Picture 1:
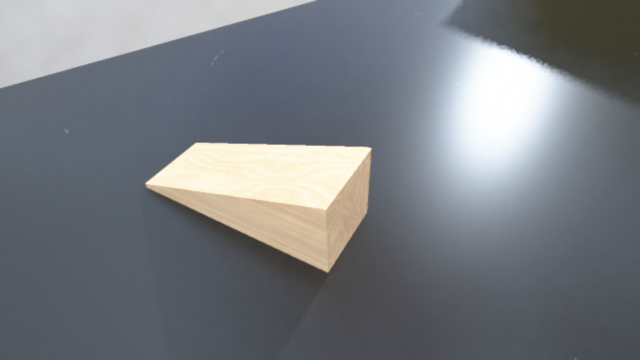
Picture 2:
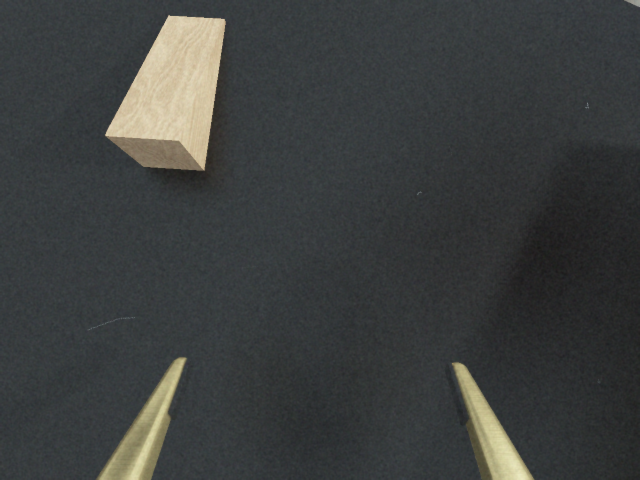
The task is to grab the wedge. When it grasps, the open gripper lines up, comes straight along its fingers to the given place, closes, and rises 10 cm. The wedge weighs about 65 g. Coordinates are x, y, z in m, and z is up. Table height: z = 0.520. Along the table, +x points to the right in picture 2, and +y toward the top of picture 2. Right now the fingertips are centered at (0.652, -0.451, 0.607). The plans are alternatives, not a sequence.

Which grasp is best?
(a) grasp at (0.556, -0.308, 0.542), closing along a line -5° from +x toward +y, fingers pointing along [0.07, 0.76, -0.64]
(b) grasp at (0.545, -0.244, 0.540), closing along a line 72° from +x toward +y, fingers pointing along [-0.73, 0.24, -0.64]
(a)
